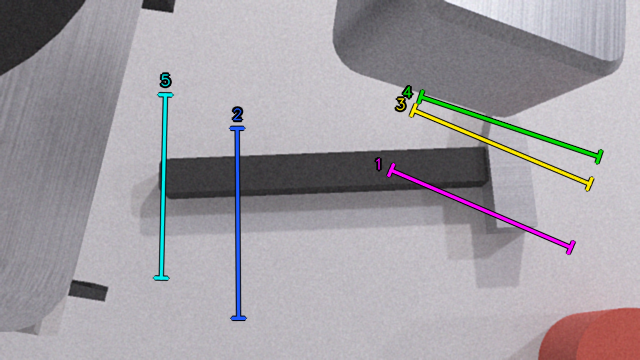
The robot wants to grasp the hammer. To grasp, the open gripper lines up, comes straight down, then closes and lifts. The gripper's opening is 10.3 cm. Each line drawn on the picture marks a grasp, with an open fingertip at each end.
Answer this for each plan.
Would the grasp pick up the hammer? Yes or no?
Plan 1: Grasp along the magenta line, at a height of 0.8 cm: No
